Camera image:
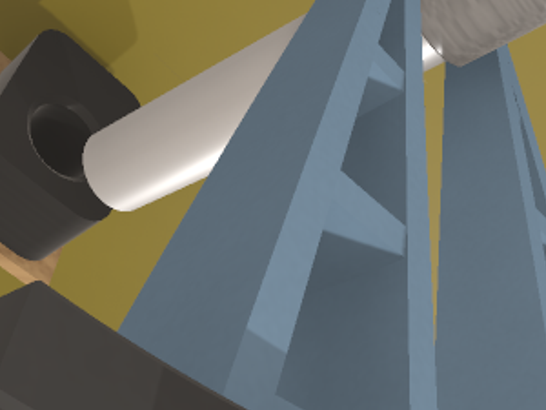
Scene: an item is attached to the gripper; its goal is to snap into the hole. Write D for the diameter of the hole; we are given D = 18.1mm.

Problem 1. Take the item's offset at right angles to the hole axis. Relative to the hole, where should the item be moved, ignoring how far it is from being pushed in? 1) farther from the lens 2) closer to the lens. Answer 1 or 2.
1
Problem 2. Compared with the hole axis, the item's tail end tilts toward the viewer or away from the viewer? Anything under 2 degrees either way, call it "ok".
ok
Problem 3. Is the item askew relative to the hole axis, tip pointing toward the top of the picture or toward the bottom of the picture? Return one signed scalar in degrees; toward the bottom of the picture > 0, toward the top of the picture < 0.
-5.7
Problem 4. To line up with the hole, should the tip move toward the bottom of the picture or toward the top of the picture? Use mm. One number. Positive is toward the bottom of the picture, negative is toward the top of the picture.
-11.9
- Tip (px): (116, 170)
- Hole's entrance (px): (68, 136)
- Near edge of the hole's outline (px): (44, 153)
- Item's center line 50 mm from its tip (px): (301, 74)
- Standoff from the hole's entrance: 11.5 mm
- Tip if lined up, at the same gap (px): (96, 113)
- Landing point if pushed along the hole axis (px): (86, 192)
